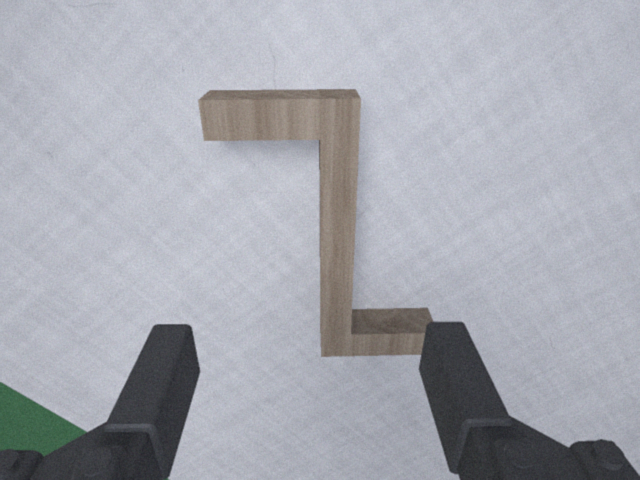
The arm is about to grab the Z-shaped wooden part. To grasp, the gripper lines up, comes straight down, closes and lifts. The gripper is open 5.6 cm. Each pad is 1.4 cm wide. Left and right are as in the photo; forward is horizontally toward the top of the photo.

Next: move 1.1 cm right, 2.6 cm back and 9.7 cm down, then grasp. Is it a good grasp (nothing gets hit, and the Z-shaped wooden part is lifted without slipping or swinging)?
Yes.
